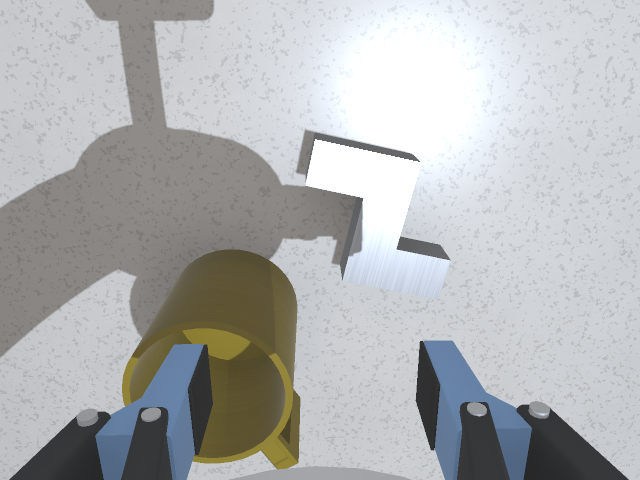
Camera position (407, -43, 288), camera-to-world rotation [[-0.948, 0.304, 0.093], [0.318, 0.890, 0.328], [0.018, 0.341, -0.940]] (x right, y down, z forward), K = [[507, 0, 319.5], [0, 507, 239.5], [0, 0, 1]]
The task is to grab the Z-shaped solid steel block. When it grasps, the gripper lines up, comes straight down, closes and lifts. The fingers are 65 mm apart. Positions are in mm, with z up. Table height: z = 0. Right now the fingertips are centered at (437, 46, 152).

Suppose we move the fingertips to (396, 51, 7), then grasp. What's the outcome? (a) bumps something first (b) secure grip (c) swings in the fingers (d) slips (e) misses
b

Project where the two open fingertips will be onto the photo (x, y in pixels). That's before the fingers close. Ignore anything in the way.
(325, 214) and (438, 213)

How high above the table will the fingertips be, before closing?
7 mm
